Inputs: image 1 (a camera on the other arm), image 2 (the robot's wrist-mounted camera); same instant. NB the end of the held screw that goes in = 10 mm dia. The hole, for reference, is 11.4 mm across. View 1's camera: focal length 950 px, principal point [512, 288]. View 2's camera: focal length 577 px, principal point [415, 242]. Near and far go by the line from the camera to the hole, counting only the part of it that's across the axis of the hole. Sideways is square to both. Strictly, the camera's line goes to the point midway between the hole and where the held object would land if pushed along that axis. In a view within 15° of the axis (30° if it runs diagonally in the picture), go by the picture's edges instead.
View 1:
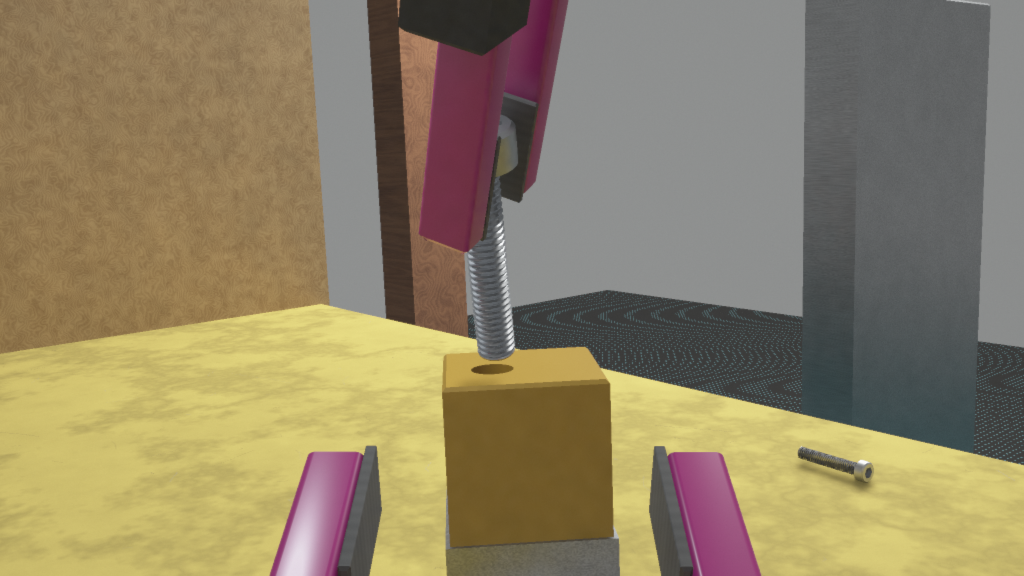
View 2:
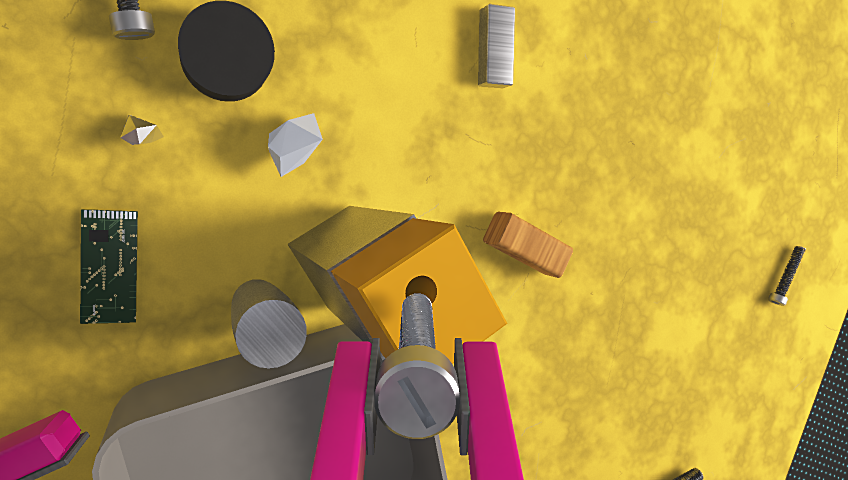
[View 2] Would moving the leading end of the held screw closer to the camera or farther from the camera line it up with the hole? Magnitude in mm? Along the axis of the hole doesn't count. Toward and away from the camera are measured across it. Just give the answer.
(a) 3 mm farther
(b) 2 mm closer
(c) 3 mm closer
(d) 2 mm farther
d
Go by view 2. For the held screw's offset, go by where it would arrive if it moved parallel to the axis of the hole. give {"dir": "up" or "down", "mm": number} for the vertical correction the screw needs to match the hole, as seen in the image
{"dir": "up", "mm": 5}
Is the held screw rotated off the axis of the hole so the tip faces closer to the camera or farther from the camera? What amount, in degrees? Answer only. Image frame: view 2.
Farther, 15°
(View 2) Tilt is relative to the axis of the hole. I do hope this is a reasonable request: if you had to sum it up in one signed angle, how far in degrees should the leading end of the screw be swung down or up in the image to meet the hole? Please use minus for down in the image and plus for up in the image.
-17°
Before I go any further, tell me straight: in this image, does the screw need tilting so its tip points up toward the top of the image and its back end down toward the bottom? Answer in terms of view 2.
No
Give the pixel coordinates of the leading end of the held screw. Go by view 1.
[496, 351]
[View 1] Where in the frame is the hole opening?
[492, 369]
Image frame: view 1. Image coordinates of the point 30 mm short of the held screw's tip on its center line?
[486, 249]
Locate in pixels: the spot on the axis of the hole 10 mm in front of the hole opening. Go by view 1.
[490, 332]
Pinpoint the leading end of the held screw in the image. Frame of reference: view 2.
[417, 307]
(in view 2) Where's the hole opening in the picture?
[421, 292]
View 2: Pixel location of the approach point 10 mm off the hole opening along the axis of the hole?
[432, 297]
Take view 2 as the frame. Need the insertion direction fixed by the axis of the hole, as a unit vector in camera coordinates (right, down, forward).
[-0.35, -0.09, 0.93]
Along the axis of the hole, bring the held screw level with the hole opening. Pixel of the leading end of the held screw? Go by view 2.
[410, 303]
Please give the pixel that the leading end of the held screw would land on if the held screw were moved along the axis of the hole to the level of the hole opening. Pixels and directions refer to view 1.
[497, 373]
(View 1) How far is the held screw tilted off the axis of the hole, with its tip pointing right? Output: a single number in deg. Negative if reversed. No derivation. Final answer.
3
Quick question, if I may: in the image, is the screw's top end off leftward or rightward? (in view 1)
It is off 3° leftward.
